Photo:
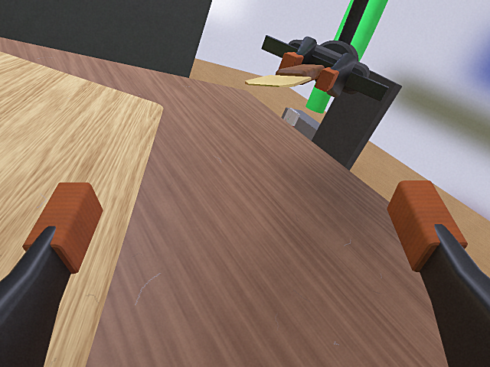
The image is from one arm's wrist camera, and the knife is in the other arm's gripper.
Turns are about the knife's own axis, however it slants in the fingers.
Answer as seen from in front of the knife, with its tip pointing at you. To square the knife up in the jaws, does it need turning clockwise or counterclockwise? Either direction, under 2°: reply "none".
clockwise
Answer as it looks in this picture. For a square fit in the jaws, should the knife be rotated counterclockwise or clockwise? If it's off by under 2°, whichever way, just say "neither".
clockwise
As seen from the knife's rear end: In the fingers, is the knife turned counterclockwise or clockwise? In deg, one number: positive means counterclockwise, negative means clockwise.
-20
